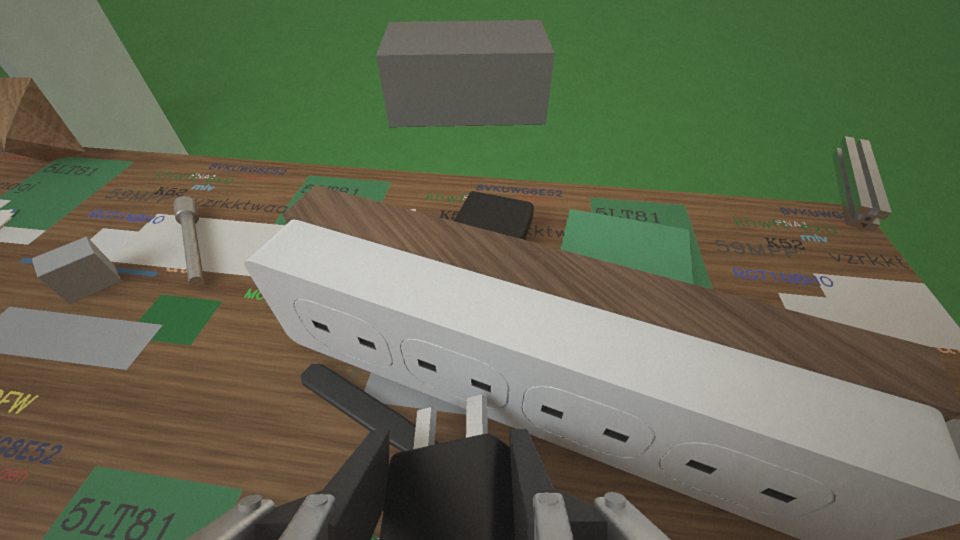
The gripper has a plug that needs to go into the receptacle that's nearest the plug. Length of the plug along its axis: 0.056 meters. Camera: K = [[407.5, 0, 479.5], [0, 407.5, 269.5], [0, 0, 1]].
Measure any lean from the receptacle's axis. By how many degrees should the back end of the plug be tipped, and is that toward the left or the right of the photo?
21°, toward the left.
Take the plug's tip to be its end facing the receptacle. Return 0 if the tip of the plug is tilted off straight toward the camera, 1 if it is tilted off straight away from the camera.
1
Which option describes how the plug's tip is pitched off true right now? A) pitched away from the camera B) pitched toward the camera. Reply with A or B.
A
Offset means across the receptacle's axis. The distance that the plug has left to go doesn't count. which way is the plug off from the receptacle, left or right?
right
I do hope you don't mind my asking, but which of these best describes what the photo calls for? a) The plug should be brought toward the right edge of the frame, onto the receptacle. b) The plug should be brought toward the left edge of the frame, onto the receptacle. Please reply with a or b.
b
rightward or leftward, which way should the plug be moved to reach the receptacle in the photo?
leftward
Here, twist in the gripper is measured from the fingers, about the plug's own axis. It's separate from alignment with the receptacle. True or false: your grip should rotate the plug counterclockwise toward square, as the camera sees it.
False
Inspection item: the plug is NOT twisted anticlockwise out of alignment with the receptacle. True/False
False
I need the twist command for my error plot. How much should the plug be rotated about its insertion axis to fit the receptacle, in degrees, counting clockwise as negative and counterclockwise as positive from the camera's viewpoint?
-28°
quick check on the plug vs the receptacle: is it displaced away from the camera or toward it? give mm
away from the camera, 9 mm
